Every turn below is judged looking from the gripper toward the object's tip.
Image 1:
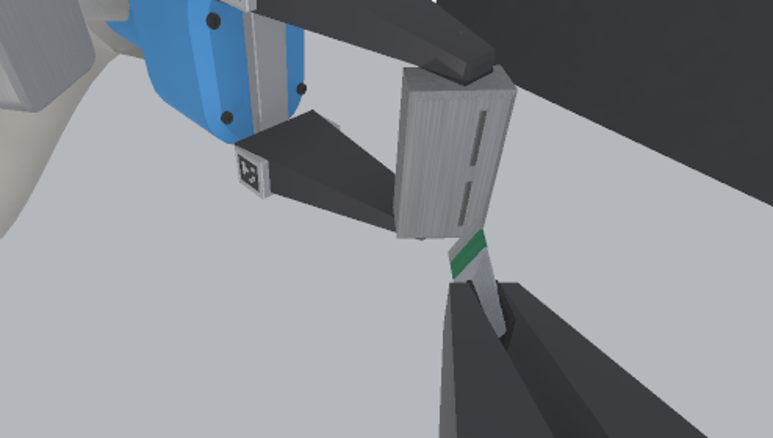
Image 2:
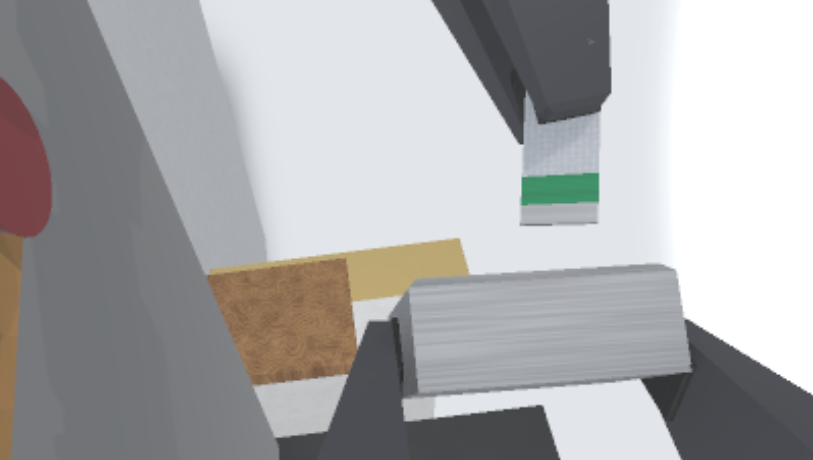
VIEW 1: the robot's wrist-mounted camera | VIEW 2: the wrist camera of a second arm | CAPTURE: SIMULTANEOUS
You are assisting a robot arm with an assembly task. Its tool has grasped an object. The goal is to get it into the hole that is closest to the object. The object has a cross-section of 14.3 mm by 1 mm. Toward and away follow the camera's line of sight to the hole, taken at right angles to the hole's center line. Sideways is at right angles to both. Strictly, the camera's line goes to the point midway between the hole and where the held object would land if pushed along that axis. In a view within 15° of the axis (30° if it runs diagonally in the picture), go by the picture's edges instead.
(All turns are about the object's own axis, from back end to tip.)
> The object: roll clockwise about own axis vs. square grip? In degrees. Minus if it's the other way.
22
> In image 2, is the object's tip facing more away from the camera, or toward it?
Toward
